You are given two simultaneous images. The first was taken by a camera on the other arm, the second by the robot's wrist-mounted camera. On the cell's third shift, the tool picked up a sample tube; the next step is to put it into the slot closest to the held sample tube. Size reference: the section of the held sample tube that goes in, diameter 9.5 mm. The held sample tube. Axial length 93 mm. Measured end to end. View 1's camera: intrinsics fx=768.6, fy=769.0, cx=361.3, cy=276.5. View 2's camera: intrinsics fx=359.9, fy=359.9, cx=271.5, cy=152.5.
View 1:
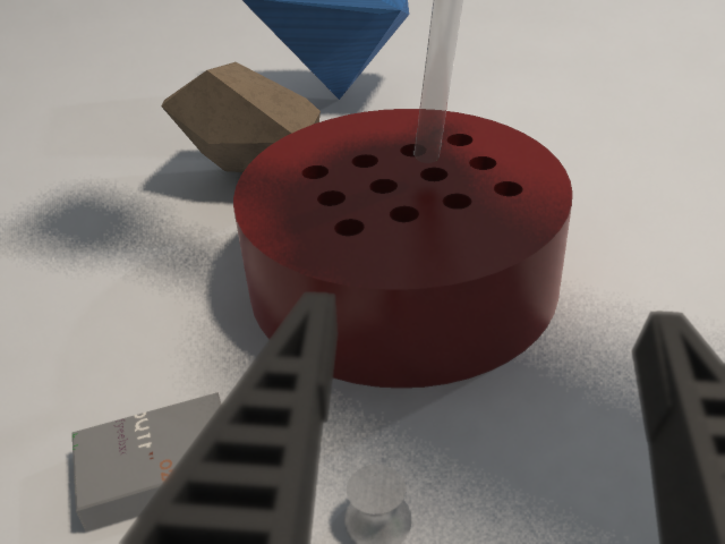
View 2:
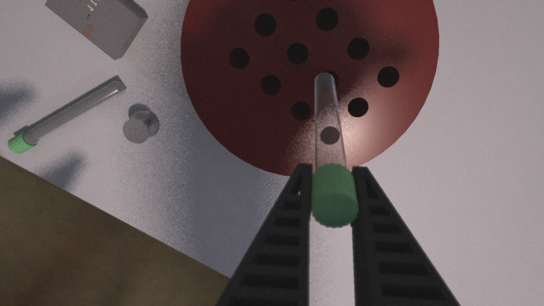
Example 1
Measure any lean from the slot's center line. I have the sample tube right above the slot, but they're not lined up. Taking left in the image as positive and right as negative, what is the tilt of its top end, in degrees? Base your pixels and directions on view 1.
-7°
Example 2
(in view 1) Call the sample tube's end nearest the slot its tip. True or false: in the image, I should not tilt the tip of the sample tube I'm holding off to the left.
True
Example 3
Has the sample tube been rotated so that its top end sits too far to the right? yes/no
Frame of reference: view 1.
yes
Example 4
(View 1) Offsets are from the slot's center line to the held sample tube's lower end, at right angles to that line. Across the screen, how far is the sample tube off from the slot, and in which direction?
3 mm to the left
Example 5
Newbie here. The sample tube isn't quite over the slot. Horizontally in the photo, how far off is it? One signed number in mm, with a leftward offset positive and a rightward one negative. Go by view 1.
+3 mm
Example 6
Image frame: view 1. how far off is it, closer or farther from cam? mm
closer, 2 mm
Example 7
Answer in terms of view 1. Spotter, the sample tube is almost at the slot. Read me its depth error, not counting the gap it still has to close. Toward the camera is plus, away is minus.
+2 mm
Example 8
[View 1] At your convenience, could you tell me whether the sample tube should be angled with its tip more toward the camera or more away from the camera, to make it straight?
Toward
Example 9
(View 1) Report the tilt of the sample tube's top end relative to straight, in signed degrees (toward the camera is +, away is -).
+5°
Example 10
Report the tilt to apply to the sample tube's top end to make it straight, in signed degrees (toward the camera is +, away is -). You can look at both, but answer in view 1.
-5°
